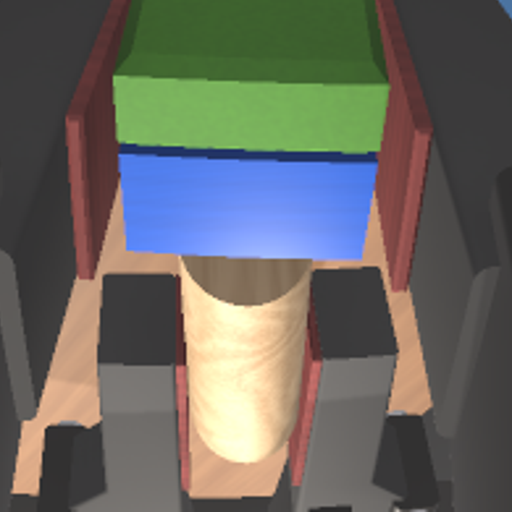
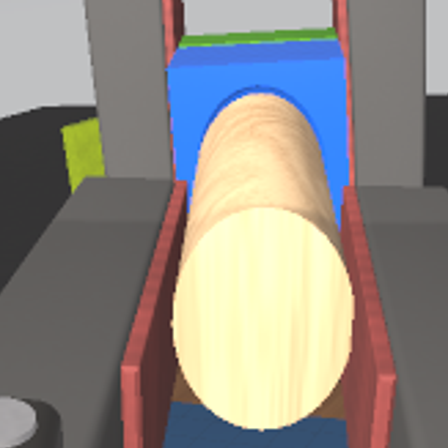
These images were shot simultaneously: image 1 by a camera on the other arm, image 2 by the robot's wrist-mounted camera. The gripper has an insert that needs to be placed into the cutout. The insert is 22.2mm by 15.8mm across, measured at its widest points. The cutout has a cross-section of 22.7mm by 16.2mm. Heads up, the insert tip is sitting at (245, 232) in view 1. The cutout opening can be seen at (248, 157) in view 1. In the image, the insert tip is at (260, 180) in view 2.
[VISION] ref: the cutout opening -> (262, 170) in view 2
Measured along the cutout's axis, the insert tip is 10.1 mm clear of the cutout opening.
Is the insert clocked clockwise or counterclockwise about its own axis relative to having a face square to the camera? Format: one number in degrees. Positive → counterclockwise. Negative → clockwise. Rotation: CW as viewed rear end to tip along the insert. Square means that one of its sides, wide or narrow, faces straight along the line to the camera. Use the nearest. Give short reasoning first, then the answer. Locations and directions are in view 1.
Across its tip, its midline runs from (178, 234) to (312, 230)
Square to the camera, that would run from (178, 232) to (312, 232)
So it's rolled about 3° clockwise
So: -3
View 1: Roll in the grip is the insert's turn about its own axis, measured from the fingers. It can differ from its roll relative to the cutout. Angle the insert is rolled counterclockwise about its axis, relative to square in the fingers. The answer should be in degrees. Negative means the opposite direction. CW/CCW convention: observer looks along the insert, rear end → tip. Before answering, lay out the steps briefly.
Across its tip, its midline runs from (178, 234) to (312, 230)
Square in the fingers, that would run from (178, 235) to (312, 229)
So it's rolled about 1° counterclockwise
So: 1
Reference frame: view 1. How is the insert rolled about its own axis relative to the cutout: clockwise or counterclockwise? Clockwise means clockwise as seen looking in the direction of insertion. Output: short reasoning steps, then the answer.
Across its tip, its midline runs from (178, 234) to (312, 230)
Matched to the cutout, that would run from (178, 230) to (312, 233)
So it's rolled about 4° clockwise
So: clockwise
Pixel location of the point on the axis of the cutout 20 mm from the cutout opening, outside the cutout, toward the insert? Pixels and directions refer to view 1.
(243, 271)
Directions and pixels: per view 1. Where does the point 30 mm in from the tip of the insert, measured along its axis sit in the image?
(244, 371)
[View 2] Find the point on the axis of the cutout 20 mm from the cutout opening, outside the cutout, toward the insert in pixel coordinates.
(259, 227)
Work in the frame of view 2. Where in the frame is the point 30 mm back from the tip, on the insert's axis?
(262, 286)
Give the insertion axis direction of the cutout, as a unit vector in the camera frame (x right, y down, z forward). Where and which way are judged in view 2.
[0.03, -0.28, 0.96]
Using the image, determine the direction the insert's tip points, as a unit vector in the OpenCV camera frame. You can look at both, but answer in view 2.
[0.01, -0.28, 0.96]
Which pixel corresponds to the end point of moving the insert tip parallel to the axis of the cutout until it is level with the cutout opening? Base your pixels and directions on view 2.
(261, 154)
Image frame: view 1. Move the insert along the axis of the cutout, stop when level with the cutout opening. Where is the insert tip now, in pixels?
(248, 171)
